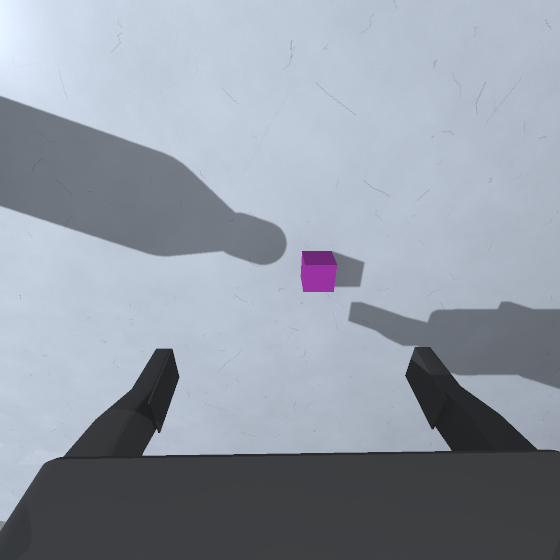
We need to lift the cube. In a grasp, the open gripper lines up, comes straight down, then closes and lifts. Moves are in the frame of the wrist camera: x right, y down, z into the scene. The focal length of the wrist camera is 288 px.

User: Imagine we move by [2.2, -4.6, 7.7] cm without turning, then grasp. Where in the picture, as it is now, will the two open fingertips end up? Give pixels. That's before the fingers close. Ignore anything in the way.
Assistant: [244, 269] and [392, 269]

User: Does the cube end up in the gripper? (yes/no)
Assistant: yes
